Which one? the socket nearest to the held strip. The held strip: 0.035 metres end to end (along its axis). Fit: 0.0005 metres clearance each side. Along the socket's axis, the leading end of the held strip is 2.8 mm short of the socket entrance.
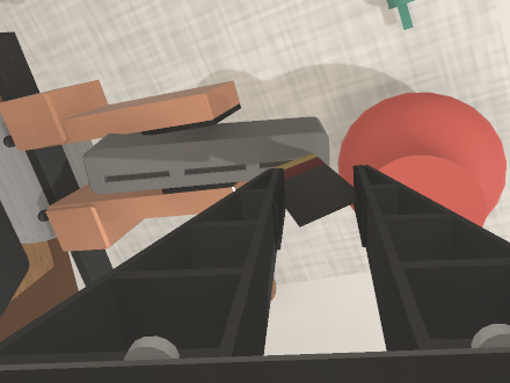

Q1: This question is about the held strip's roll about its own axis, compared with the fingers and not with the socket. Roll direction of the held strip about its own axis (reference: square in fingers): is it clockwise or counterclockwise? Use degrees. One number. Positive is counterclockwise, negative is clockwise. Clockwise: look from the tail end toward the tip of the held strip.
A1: 10

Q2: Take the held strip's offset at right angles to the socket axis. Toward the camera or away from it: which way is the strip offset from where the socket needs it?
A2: Toward

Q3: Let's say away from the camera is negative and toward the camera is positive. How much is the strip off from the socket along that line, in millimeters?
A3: +1 mm

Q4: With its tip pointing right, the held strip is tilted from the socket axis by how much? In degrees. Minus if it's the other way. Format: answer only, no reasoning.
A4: -16

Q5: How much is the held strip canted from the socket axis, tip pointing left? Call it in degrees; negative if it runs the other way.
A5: 16

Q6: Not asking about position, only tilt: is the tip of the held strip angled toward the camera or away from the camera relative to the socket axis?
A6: Toward

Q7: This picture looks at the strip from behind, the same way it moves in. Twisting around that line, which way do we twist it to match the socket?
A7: Clockwise.

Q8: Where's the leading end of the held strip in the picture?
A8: x=287, y=163

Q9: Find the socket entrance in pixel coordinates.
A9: x=289, y=163

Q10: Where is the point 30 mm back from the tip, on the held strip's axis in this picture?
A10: x=325, y=203

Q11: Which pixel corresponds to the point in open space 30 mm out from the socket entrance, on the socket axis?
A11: x=297, y=205

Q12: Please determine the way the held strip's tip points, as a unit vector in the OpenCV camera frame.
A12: [-0.41, -0.28, 0.87]

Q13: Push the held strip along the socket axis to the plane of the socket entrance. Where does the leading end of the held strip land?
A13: x=287, y=160
